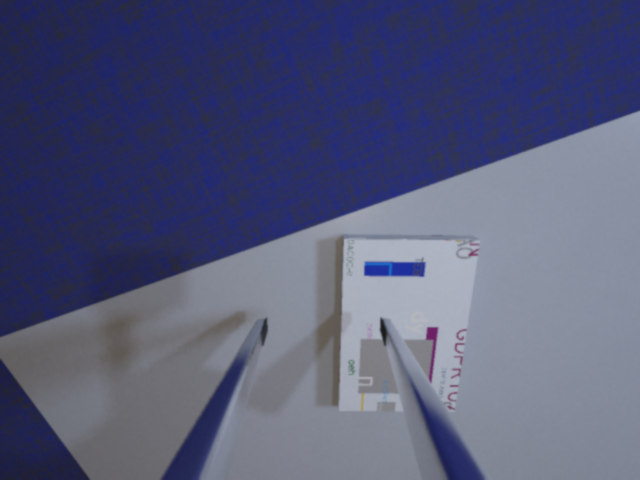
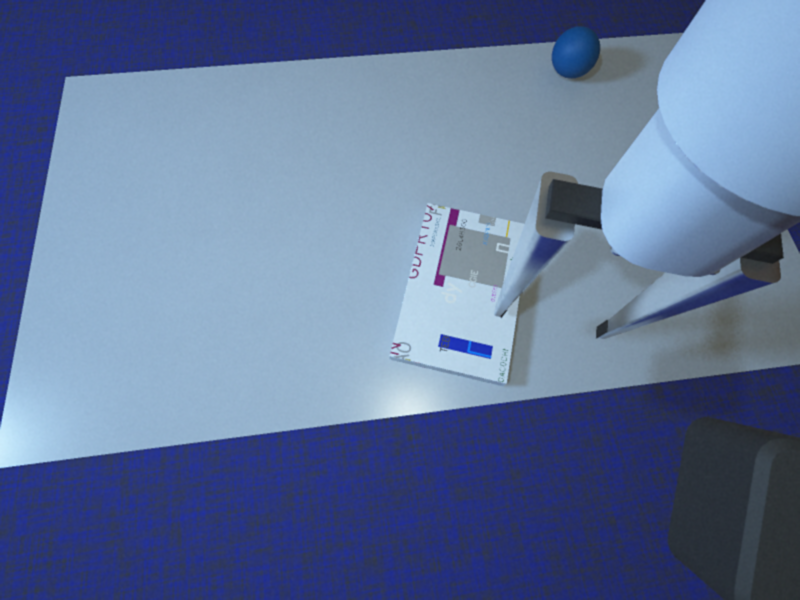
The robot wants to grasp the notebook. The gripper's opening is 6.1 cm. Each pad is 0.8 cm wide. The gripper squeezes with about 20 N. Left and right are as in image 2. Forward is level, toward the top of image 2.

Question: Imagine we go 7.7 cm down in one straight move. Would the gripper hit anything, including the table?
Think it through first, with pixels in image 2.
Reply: Path of the gripper's tip: (548, 322) to (516, 352)
Height above the table: 5.1 cm to -2.6 cm
After 4.0 cm, a finger hits the notebook at (488, 325).
Answer: Yes.
